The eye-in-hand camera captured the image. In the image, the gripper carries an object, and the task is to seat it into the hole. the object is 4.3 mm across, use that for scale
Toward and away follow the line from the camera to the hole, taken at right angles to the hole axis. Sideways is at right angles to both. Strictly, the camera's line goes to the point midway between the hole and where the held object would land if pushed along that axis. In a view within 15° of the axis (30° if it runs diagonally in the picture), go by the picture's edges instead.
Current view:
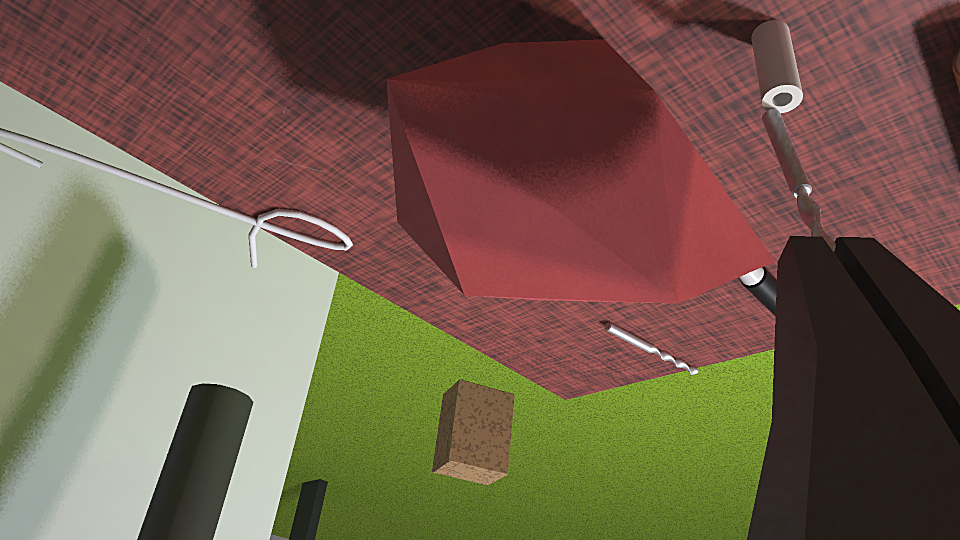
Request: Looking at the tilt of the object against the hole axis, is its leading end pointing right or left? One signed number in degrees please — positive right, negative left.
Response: -7
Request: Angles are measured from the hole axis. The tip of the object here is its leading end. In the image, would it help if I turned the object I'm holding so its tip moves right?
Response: Yes
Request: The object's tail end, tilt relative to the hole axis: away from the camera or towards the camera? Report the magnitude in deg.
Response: 6 degrees towards
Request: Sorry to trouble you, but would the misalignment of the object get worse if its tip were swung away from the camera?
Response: Yes
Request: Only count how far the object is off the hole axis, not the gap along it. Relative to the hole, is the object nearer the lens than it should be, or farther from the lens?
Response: Farther
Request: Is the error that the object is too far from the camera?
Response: Yes
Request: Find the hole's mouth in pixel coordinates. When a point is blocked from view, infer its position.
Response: [782, 99]
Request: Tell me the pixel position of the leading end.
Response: [770, 115]
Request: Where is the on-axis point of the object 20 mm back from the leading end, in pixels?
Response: [792, 167]
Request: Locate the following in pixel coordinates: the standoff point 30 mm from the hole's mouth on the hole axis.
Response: [800, 195]
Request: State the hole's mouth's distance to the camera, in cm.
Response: 18.6 cm
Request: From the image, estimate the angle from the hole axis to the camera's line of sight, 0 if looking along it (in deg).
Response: 45
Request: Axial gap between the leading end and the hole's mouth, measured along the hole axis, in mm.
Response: 0 mm
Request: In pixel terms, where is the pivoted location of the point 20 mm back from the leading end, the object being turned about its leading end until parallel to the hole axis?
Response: [781, 176]
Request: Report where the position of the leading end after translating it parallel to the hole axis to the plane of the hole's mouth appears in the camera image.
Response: [770, 114]
